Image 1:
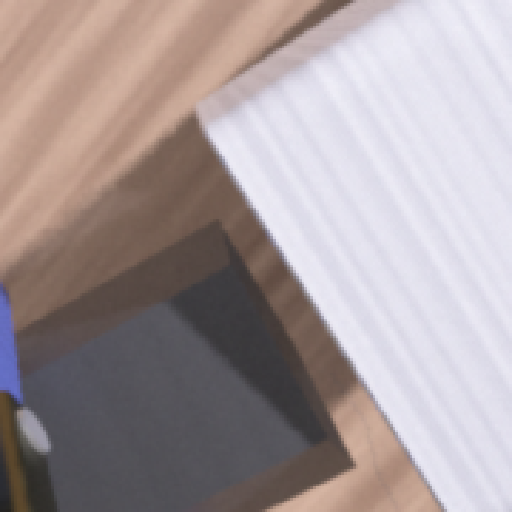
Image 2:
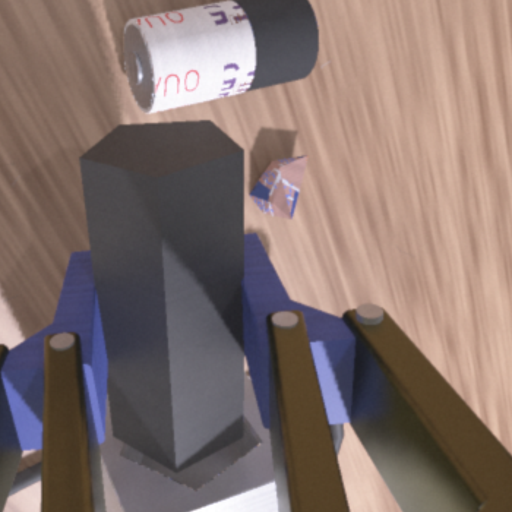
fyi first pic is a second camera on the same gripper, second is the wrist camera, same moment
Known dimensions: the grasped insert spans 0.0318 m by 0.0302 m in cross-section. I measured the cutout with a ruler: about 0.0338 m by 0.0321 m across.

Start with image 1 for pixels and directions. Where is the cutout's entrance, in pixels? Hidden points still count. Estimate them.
(311, 299)
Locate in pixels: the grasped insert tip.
(285, 344)
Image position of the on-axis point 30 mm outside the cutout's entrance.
(75, 437)
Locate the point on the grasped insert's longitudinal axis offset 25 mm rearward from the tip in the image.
(84, 448)
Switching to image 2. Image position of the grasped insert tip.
(178, 421)
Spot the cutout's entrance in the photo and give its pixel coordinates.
(188, 431)
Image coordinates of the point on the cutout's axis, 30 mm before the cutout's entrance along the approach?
(179, 338)
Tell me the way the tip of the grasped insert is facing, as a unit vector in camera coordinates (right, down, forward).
[0.09, 0.87, 0.48]
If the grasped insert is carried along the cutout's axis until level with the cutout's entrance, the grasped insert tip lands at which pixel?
(179, 435)
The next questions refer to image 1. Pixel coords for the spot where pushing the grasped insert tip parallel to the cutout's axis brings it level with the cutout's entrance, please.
(325, 320)
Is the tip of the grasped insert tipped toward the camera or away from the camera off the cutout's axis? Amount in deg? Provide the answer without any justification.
Toward, 1°
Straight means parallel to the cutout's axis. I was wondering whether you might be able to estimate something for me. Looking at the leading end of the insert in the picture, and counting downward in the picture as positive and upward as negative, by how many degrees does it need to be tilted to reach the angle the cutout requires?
-3°
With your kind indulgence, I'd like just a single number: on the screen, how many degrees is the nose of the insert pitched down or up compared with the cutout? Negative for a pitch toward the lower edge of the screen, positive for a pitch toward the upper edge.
-3°
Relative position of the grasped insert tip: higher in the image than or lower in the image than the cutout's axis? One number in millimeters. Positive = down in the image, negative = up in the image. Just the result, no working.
+2.7
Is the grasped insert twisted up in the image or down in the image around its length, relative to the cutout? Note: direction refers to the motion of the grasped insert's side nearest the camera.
Down
